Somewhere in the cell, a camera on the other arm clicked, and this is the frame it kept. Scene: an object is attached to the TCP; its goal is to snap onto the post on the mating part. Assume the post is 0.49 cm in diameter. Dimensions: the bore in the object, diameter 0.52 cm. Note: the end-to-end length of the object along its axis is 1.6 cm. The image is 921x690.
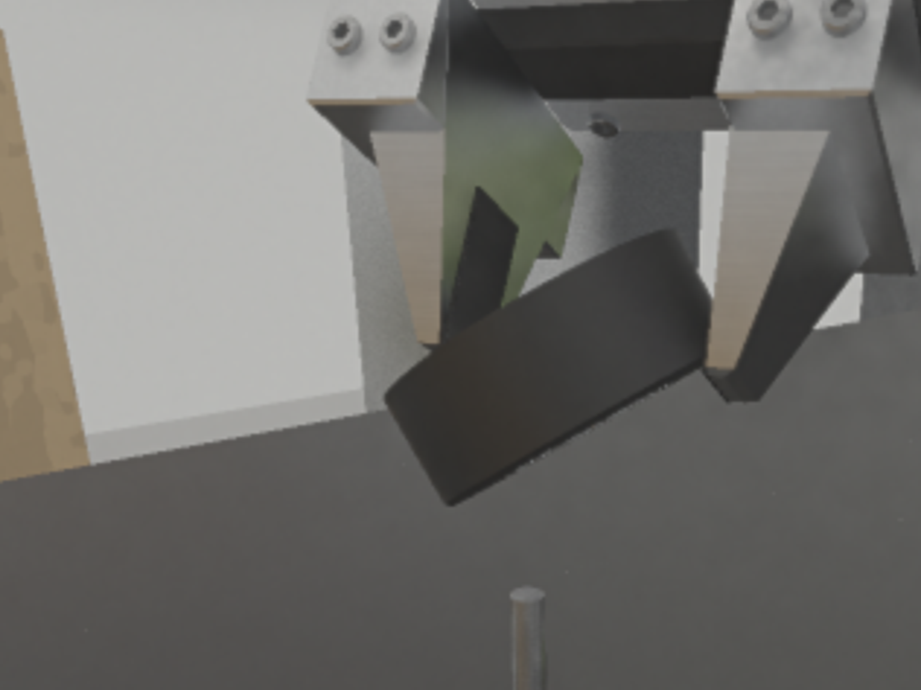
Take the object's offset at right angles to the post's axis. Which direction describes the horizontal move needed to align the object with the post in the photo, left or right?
Left
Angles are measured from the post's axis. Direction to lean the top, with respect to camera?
Toward the camera.
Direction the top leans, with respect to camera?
Away from the camera.
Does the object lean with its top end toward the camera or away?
away
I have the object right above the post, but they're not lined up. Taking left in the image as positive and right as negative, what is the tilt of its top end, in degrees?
29°
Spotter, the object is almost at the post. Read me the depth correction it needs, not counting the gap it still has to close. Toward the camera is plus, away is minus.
+4.6 mm
